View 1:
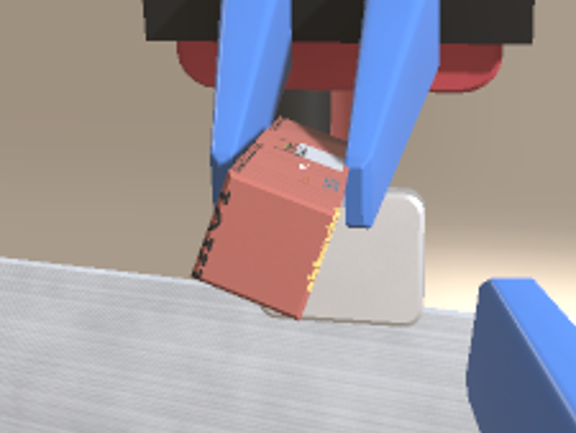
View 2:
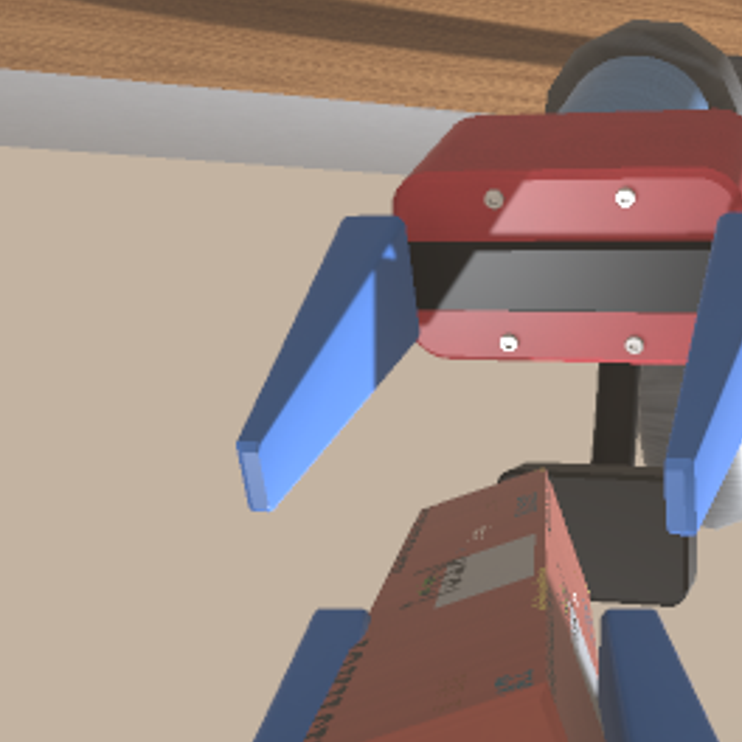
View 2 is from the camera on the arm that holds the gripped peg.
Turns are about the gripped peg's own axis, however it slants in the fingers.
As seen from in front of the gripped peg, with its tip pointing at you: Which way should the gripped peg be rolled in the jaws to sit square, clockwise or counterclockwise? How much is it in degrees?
counterclockwise, 19°
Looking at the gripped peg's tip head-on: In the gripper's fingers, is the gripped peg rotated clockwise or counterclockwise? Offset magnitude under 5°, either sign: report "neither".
clockwise
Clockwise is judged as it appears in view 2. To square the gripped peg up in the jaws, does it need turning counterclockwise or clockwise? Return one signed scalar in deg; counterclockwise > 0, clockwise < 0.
-19
